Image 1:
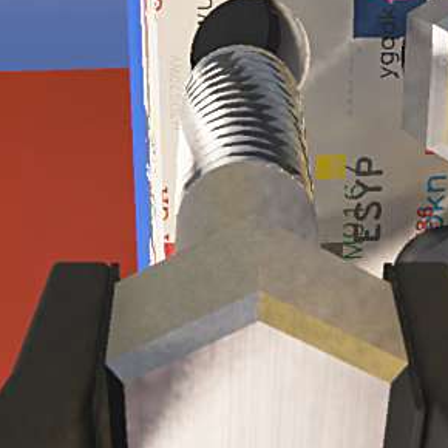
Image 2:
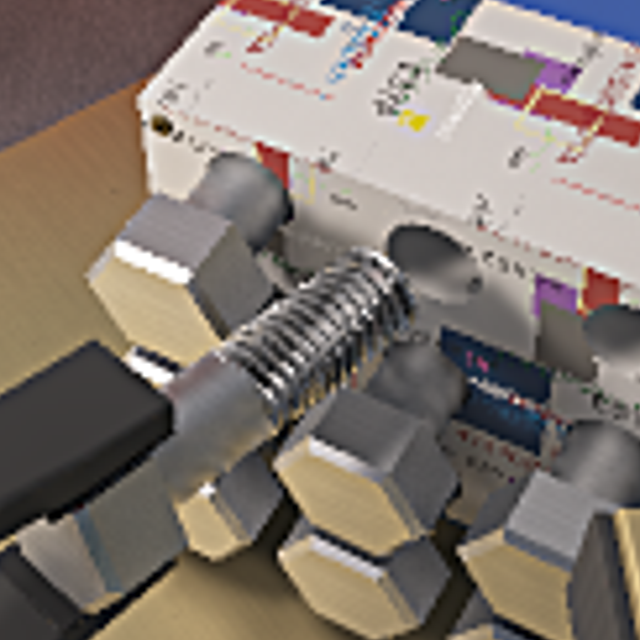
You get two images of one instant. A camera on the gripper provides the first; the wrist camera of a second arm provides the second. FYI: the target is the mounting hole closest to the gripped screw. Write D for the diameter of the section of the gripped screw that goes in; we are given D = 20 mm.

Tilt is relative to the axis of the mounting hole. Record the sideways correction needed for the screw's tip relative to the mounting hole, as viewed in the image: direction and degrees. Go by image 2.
Left, 16°

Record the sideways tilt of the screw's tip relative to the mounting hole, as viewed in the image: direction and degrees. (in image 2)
Right, 16°

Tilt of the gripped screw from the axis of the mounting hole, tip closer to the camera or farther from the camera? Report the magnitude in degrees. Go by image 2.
farther, 1°

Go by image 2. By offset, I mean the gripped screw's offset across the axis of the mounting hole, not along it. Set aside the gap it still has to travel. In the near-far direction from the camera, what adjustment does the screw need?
Move it farther from the camera.

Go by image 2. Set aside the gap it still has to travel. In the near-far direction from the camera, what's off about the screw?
It's too near the camera.
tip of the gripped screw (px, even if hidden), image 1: [240, 99]
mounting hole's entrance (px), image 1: [250, 58]
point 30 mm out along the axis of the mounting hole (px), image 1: [276, 85]
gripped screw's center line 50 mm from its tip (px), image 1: [247, 260]
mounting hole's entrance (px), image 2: [432, 263]
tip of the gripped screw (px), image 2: [381, 288]
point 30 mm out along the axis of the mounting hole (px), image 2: [362, 368]
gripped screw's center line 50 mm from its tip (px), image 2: [198, 424]
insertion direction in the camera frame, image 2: [0.54, -0.66, 0.52]
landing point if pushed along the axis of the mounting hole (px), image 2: [411, 243]
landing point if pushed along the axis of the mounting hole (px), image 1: [231, 86]

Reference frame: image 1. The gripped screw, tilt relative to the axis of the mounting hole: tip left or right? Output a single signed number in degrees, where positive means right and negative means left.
6
